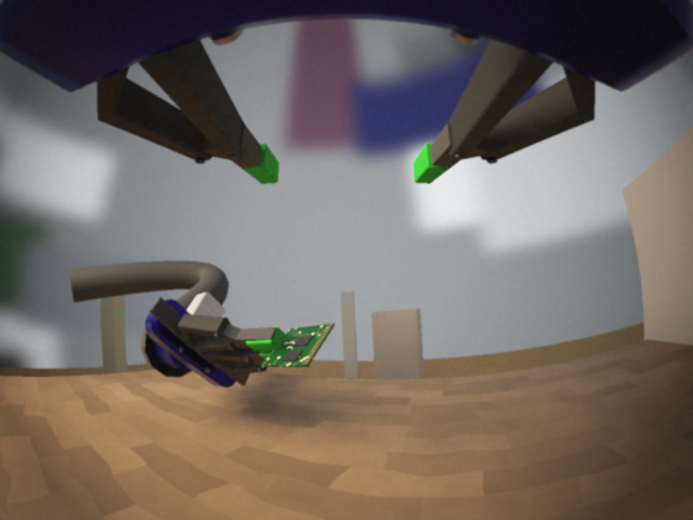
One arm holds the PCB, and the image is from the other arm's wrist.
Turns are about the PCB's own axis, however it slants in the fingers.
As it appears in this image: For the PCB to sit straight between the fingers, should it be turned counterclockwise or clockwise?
Counterclockwise

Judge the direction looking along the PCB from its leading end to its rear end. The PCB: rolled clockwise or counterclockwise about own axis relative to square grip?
Clockwise

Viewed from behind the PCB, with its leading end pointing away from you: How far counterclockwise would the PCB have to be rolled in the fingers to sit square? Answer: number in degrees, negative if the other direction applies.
-17
